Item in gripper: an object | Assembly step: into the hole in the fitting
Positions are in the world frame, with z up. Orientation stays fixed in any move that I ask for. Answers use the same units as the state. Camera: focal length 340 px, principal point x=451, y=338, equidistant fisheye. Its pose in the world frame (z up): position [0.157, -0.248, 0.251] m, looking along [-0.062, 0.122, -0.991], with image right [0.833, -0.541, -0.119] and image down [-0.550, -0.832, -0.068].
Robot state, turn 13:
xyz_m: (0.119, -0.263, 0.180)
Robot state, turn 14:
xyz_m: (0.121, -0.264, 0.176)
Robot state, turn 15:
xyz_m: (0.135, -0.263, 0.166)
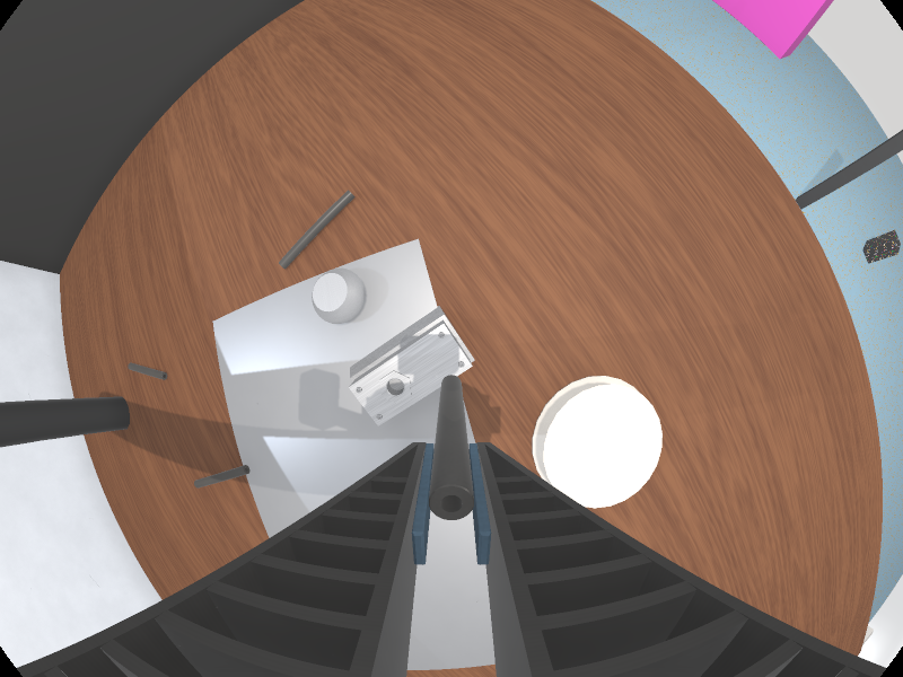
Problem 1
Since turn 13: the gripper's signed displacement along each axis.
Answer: (0.016, 0.000, -0.014)
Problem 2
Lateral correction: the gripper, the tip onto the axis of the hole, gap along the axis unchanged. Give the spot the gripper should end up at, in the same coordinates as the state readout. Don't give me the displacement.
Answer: (0.091, -0.266, 0.165)
